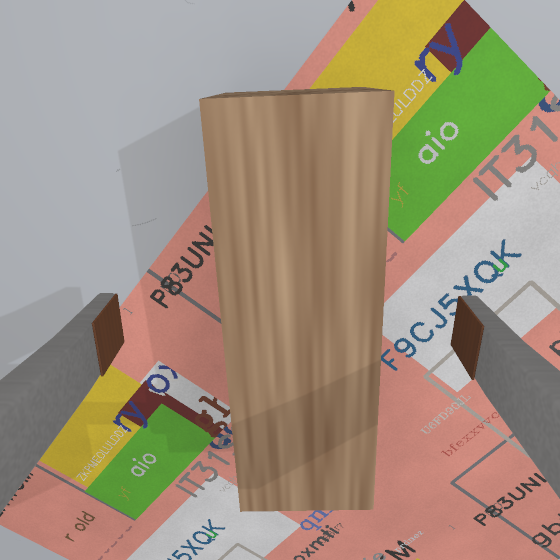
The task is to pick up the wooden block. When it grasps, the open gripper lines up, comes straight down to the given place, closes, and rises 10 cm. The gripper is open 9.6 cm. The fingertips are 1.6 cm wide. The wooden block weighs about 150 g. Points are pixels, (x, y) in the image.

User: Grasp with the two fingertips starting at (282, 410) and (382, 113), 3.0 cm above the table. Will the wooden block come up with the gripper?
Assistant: No
